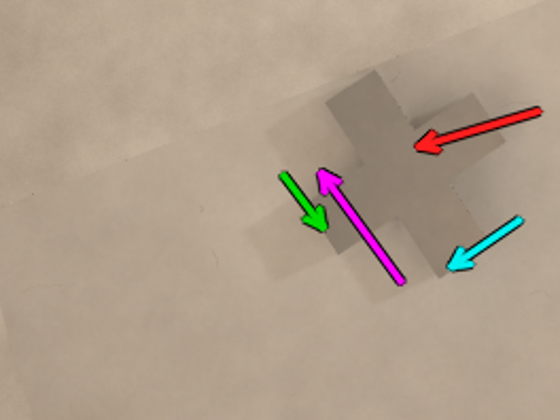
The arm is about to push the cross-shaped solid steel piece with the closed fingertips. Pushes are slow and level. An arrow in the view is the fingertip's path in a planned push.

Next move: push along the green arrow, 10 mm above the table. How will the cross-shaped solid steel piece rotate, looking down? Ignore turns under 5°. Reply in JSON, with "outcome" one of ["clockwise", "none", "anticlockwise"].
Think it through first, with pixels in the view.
The push goes from (283, 175) to (322, 227).
In the view, it goes mostly down.
The center of mass is at (407, 172).
The push's line passes left of the center of mass.
Pushing down, left of the center of mass, turns it counterclockwise.
Answer: {"outcome": "anticlockwise"}
